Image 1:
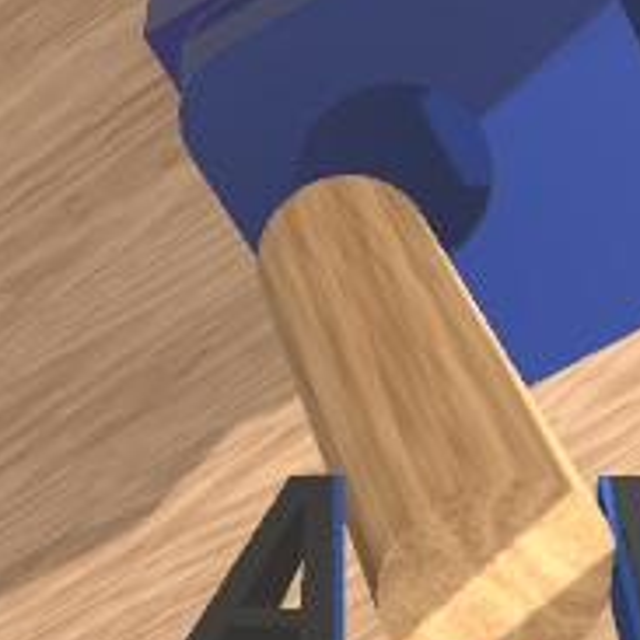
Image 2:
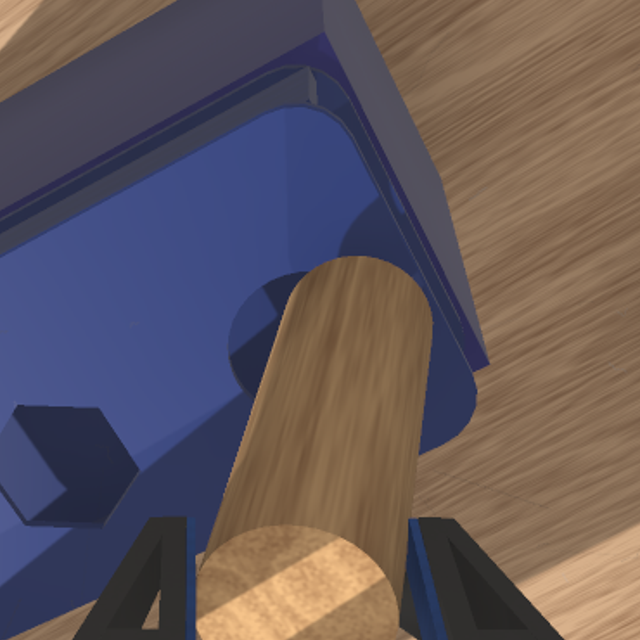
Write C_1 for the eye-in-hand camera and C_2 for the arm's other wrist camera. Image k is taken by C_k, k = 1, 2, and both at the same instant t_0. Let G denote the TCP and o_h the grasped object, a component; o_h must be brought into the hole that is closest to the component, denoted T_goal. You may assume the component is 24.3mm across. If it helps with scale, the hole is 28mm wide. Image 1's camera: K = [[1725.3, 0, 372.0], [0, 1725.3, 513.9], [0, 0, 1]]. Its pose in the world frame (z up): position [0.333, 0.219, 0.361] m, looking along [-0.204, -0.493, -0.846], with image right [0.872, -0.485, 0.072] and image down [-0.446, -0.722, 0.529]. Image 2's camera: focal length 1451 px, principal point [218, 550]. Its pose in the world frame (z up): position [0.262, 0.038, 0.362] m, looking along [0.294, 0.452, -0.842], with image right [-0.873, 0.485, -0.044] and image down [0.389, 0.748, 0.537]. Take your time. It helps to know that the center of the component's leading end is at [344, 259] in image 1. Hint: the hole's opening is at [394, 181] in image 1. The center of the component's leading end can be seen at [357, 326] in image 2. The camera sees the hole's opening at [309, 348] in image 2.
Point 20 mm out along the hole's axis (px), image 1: [407, 237]
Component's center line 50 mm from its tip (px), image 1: [426, 431]
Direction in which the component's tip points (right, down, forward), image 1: [-0.20, -0.51, 0.84]
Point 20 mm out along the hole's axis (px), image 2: [310, 401]
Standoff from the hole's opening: 8.4 mm
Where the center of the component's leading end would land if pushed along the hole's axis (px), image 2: [355, 306]
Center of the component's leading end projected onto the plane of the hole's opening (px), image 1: [341, 235]
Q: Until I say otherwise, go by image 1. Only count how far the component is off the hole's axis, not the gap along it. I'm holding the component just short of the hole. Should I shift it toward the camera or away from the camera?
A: I should shift it toward the camera.
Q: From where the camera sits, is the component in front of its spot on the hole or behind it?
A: behind
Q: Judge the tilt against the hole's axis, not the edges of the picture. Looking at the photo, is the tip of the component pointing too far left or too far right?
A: It's pointing too far left.
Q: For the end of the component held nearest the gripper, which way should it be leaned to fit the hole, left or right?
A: left
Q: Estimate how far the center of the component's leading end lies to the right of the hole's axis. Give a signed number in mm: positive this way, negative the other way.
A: -8.7
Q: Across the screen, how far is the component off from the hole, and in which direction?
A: 8.7 mm to the left
